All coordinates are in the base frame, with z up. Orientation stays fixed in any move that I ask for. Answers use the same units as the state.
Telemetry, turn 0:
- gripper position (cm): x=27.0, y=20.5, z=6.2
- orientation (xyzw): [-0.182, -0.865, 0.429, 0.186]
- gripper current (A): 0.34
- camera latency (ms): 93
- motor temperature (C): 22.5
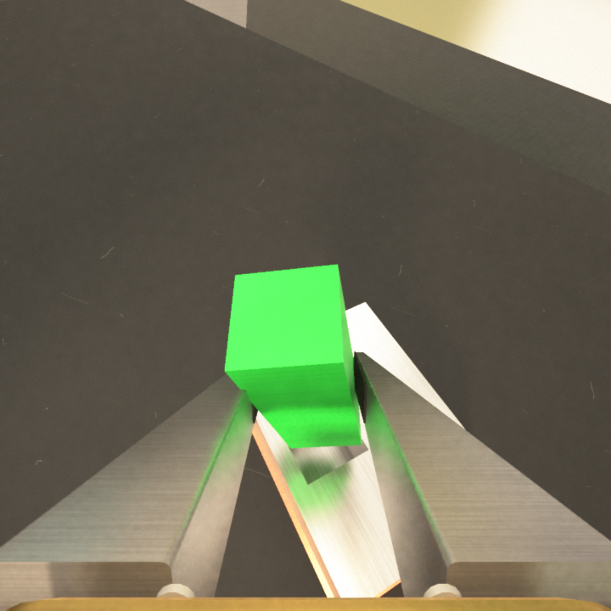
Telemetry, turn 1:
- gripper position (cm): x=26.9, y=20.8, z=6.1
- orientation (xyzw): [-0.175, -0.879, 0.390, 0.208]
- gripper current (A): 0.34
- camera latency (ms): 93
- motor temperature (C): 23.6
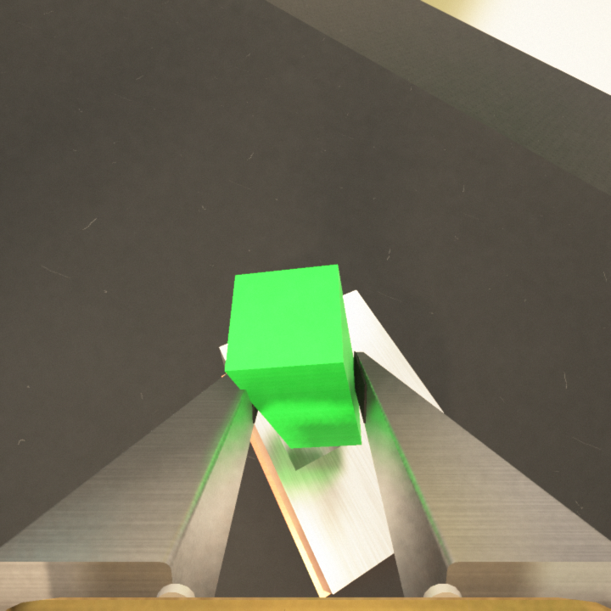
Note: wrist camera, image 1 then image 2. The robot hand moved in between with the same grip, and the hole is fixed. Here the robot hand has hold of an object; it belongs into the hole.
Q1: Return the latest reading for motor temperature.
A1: 23.6 C
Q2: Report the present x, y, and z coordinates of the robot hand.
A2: x=26.9, y=20.8, z=6.1
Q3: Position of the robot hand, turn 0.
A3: x=27.0, y=20.5, z=6.2
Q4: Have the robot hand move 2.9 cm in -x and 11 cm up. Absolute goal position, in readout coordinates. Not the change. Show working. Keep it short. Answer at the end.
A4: Now at x=26.9, y=20.8, z=6.1
Move by x=-2.9, y=0.0, z=11.0
x: 26.9 - 2.9 = 24.0
y: 20.8 + 0.0 = 20.8
z: 6.1 + 11.0 = 17.1
Answer: x=24.0, y=20.8, z=17.1
